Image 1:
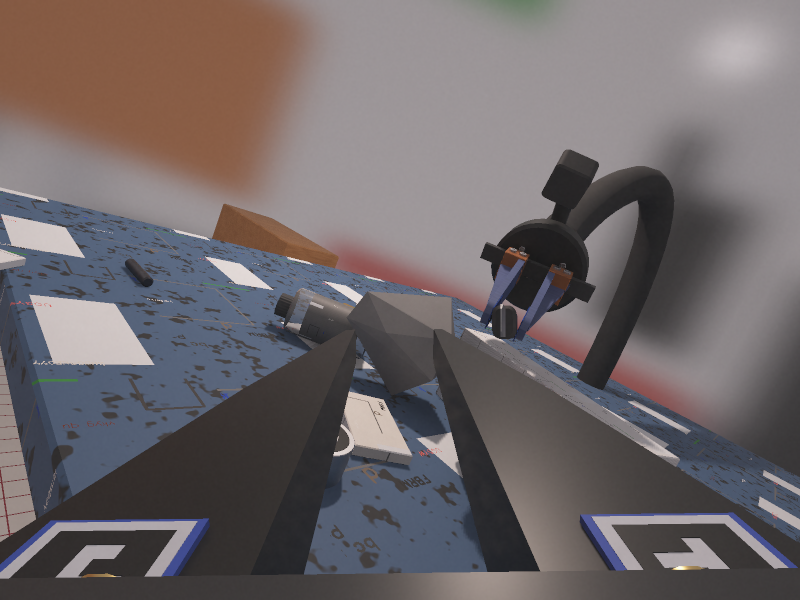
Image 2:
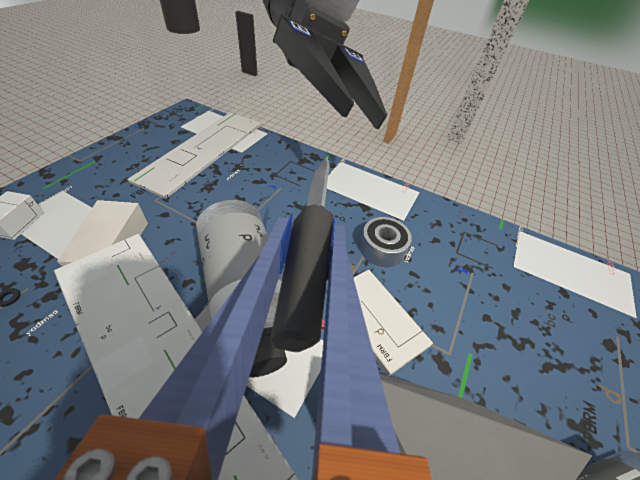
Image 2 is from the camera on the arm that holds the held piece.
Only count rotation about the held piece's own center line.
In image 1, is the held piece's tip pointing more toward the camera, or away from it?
Toward
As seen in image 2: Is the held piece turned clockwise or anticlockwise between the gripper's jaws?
Clockwise
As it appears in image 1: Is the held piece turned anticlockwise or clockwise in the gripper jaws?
Anticlockwise
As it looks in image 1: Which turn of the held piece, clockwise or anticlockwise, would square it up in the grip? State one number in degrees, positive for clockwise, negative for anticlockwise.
24.9
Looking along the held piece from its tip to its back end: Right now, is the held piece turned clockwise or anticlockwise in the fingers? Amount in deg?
24.9 degrees anticlockwise
